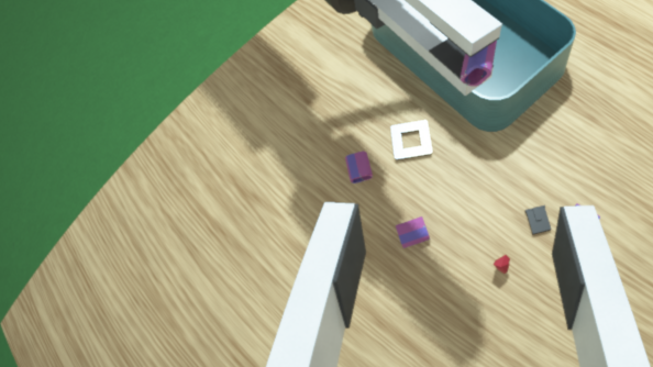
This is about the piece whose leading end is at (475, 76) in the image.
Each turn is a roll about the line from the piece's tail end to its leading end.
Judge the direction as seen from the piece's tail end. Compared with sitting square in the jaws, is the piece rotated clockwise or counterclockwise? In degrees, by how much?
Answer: counterclockwise, 24°

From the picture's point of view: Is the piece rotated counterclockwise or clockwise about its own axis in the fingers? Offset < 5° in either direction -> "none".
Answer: clockwise

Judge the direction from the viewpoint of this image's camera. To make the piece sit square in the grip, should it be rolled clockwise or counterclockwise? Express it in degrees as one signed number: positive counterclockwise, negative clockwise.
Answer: 24
